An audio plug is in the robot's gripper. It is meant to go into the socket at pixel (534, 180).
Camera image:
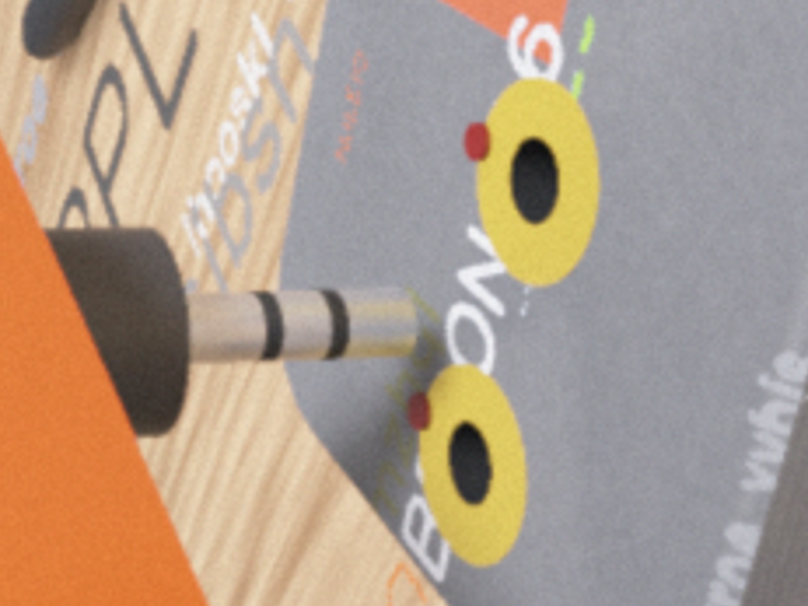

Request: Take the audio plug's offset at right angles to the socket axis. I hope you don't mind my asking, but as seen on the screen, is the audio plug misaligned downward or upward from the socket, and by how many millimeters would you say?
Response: Downward, 6.9 mm
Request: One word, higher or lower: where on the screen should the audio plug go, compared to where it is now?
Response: higher
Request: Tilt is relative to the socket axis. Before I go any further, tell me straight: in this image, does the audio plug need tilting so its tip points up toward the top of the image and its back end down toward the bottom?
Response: No
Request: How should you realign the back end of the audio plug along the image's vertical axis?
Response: Tilt it up
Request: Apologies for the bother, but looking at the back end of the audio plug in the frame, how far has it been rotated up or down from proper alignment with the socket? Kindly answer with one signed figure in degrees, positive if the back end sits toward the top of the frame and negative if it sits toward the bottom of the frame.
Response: -2°
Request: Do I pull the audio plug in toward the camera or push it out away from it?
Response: Pull it in toward the camera, 7.5 mm.
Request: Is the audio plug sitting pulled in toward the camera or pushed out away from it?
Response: Pushed out away from the camera, 7.5 mm.
